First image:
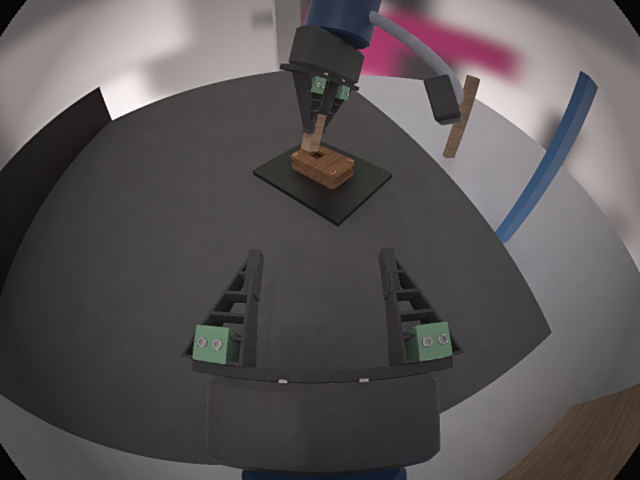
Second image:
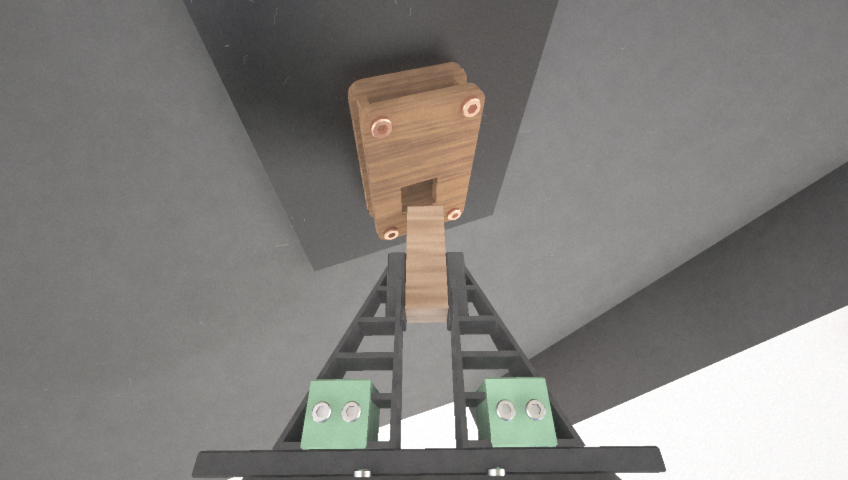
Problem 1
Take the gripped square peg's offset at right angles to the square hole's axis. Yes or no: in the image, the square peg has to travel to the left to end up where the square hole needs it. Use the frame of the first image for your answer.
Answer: No
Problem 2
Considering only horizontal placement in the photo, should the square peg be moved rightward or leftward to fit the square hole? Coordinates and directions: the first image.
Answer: It should be moved rightward.
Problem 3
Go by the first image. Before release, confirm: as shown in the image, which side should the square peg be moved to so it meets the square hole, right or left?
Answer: Right
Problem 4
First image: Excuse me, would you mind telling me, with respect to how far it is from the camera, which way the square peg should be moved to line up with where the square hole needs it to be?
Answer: Nearer the camera
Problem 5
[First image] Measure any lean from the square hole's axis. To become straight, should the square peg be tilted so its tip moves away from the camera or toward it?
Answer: It should be tilted so its tip moves away from the camera.
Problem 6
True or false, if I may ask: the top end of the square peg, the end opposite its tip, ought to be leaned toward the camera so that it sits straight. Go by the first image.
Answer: True
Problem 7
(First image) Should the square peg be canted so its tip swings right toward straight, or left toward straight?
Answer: Right
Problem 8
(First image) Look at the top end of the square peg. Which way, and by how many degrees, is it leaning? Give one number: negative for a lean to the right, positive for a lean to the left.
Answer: -13.0°
